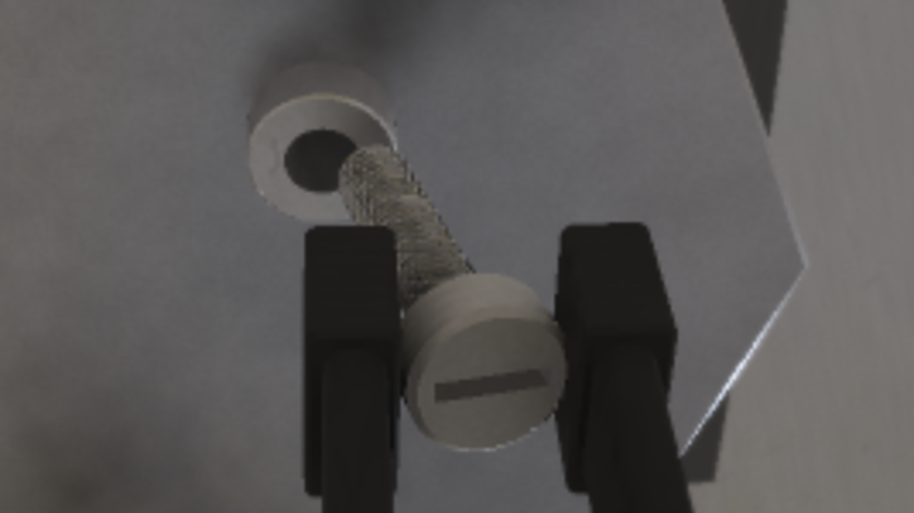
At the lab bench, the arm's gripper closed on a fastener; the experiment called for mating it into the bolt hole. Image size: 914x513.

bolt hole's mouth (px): (322, 161)
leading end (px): (372, 177)
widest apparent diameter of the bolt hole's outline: 76 px
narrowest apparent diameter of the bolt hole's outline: 64 px
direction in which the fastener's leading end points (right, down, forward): [-0.22, -0.27, 0.94]
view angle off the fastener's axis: 29°
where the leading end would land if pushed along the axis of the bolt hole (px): (371, 156)
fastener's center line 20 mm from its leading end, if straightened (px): (377, 285)
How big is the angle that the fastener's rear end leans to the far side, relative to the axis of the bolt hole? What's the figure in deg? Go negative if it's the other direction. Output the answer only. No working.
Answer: -7
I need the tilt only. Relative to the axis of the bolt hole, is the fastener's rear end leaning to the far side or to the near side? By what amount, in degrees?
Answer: 7° to the near side
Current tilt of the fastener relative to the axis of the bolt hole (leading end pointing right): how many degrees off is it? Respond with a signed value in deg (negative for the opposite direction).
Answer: -13
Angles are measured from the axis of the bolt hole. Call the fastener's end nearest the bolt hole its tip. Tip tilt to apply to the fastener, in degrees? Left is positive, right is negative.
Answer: -13°
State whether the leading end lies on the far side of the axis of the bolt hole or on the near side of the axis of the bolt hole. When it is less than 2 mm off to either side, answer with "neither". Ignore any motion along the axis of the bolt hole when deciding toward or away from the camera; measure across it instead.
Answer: neither
